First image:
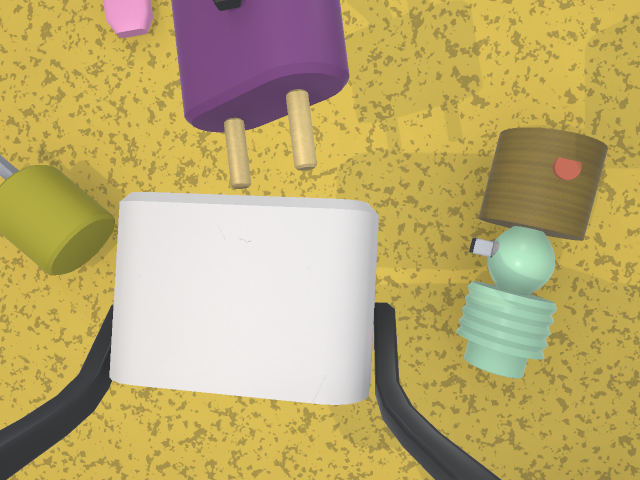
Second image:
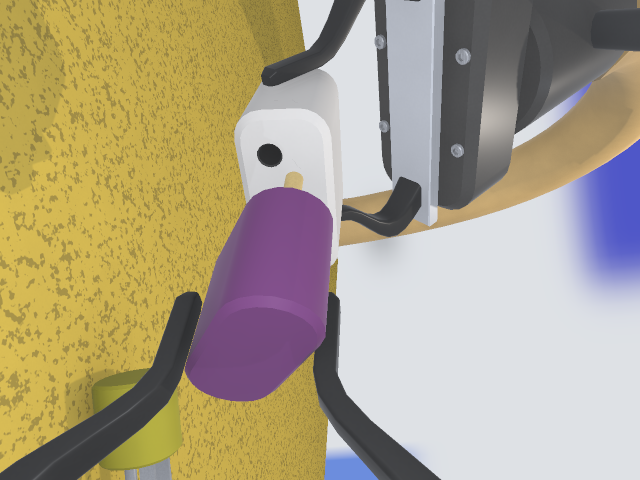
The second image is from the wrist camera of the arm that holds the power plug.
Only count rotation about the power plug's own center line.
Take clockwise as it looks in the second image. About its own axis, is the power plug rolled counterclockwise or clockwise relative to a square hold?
clockwise
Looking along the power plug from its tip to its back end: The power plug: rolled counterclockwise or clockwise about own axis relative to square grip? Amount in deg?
counterclockwise, 31°
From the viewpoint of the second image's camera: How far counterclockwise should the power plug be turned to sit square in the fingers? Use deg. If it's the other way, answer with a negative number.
+31
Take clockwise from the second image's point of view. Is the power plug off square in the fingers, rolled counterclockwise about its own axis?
no
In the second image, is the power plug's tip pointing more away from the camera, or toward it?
away
